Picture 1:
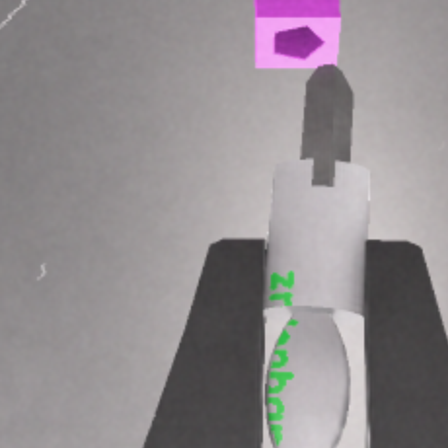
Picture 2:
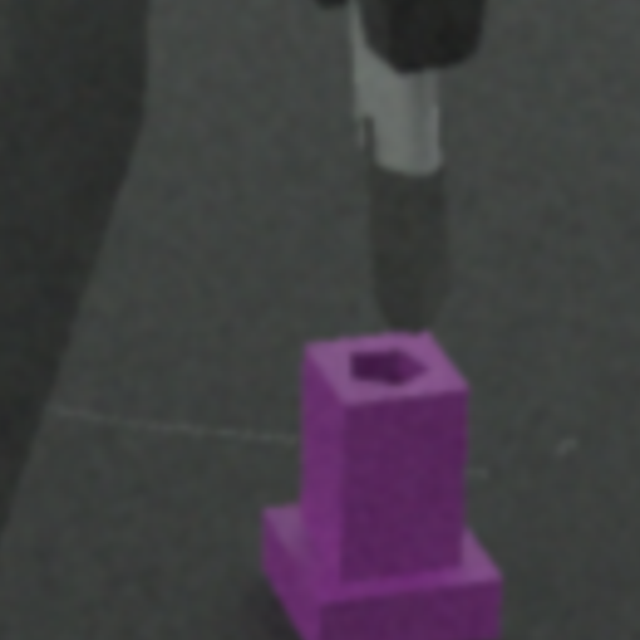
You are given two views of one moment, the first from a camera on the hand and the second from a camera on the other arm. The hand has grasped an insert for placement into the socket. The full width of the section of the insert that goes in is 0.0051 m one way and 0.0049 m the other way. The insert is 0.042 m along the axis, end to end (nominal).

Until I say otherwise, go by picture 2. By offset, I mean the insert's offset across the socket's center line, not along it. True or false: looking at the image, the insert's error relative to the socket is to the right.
True

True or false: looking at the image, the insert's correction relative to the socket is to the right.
False

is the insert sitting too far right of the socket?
yes

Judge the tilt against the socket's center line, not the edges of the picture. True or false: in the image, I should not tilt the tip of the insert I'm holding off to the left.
False

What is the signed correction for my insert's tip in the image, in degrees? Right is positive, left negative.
-5°

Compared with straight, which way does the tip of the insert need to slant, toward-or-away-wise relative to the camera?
Away from the camera

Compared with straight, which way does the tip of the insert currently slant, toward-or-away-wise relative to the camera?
Toward the camera

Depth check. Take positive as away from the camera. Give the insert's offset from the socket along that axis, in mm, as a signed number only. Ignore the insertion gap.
-2.8
